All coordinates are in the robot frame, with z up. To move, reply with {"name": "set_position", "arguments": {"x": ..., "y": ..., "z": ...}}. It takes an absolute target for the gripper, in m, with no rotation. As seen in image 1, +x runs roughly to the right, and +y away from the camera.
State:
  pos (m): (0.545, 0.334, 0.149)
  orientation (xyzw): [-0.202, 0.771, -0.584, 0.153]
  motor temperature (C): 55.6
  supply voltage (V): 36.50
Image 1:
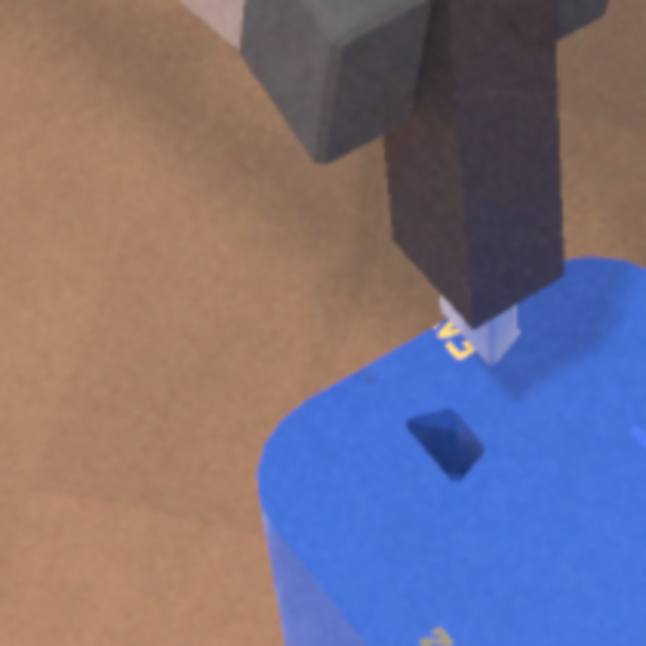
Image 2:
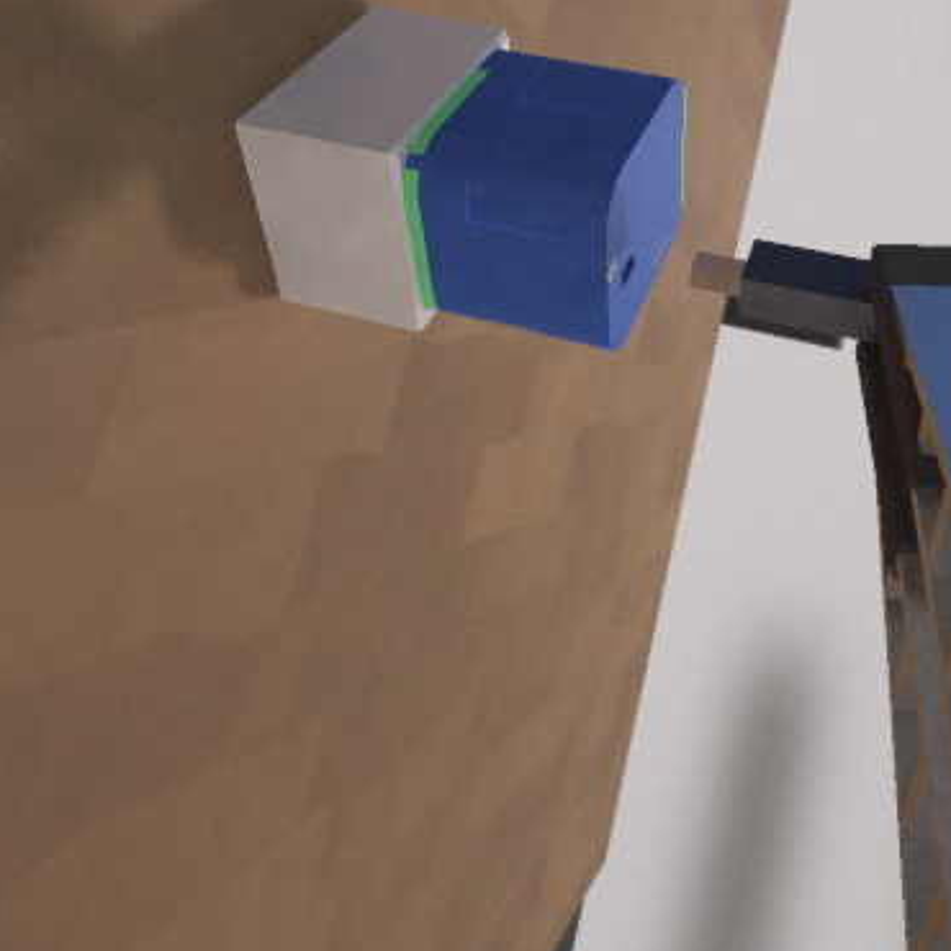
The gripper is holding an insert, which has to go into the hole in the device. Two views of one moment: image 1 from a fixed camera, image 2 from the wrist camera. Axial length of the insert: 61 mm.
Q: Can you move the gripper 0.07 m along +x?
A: {"name": "set_position", "arguments": {"x": 0.615, "y": 0.334, "z": 0.149}}
